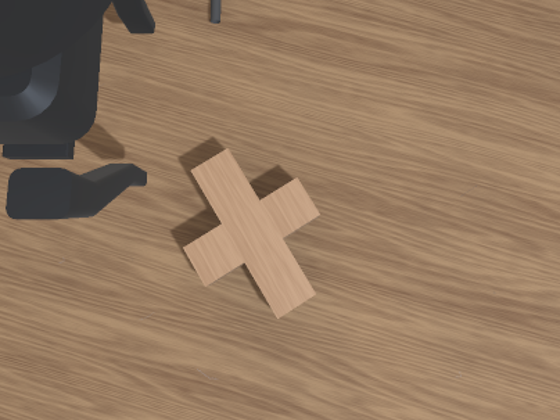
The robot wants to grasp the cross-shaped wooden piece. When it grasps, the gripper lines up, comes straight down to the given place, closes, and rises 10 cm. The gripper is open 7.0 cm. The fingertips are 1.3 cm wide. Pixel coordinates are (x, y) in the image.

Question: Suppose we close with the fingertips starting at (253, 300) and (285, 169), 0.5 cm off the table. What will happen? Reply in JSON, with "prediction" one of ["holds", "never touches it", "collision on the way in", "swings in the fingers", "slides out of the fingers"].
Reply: {"prediction": "holds"}
